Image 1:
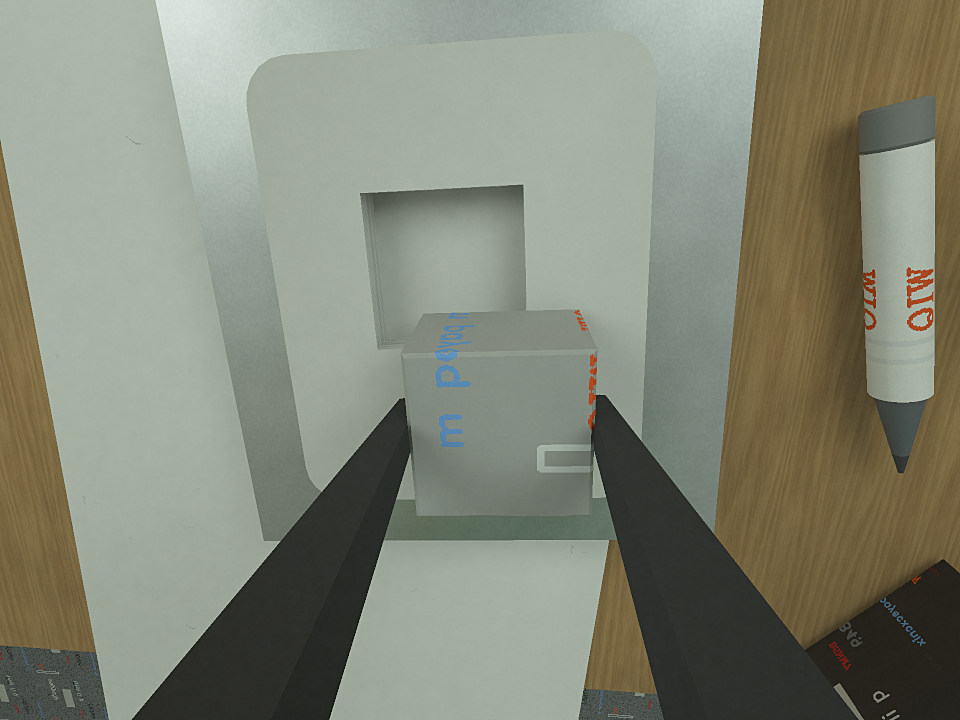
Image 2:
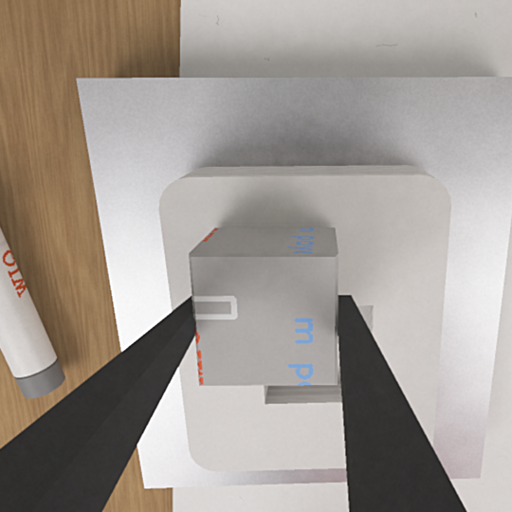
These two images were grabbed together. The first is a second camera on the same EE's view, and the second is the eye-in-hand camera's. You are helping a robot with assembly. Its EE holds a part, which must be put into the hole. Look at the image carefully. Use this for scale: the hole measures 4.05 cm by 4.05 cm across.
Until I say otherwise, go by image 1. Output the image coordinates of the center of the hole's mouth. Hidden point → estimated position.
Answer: [446, 271]
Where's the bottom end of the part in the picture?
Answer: [502, 381]
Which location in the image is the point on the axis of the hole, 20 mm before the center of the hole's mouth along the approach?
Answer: [435, 284]
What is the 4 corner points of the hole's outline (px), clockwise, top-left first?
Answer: [359, 193], [523, 184], [527, 345], [377, 349]
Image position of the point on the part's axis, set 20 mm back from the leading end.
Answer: [501, 415]
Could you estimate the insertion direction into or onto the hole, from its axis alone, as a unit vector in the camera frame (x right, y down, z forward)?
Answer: [0.06, -0.30, 0.95]
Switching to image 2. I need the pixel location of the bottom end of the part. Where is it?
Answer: [277, 283]
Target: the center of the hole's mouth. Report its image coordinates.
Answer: [317, 356]
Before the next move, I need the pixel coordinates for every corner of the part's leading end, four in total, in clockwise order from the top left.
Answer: [218, 229], [332, 229], [332, 333], [224, 334]
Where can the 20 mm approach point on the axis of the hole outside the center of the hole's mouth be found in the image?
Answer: [317, 390]
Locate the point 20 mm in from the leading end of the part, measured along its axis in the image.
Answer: [270, 305]
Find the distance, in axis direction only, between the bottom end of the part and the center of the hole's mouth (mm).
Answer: 1.3
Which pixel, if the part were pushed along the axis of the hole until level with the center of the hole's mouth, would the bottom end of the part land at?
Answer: [277, 281]
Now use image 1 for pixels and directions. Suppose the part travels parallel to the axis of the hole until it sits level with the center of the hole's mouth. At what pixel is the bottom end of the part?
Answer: [502, 380]
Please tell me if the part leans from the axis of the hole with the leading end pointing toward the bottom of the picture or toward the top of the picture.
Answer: Up
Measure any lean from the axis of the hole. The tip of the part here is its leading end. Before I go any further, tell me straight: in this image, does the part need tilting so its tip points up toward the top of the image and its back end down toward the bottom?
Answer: No
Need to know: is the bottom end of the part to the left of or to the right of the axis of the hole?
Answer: Right
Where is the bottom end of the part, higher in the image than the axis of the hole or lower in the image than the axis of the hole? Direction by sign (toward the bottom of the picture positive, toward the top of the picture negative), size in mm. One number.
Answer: 29.2
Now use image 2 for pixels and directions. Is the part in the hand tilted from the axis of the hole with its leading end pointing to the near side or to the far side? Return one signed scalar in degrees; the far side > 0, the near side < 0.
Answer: 3
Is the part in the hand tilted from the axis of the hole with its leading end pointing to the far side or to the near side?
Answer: Far side
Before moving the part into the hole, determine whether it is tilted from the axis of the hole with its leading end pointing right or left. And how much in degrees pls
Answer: 1° right
